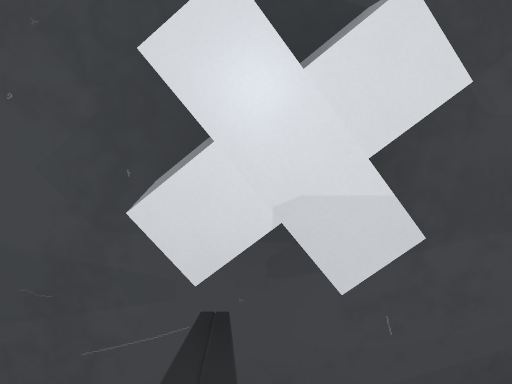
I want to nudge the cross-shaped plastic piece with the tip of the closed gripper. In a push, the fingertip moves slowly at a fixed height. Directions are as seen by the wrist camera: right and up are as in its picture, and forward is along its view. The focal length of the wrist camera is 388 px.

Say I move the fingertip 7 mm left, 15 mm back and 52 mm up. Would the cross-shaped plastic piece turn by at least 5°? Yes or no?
Yes

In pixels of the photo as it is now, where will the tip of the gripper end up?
[178, 124]

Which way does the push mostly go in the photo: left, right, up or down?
up

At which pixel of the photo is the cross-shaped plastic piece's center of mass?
[286, 139]

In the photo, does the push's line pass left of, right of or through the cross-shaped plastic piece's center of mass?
Left of it
